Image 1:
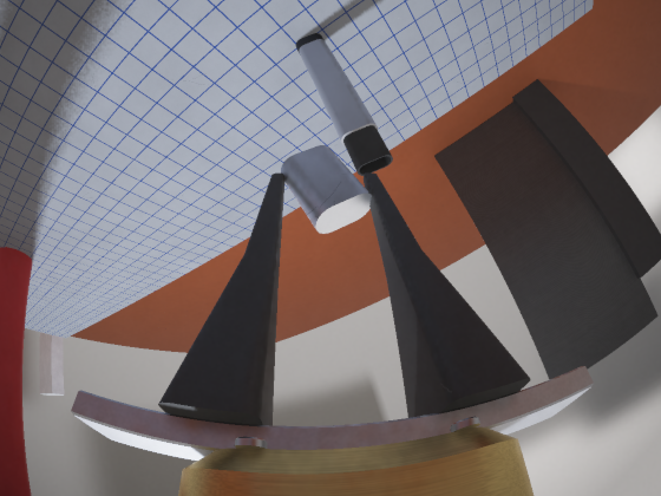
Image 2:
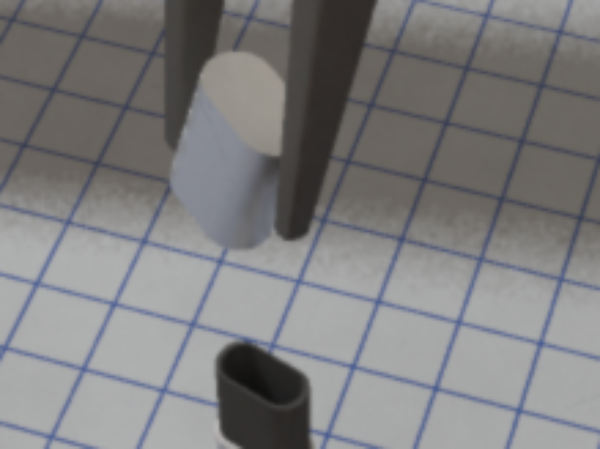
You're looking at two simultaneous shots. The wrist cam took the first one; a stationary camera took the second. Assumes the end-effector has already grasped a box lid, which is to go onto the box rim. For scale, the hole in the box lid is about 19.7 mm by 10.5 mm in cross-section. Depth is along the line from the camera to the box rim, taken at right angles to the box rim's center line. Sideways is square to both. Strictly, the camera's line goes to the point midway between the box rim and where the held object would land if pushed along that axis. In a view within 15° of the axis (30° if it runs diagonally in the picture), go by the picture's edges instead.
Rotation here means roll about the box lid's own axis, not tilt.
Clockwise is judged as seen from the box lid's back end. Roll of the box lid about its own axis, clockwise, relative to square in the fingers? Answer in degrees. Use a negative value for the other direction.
-5
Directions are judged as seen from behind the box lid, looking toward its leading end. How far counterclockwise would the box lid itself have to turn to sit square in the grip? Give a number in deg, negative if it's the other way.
-5
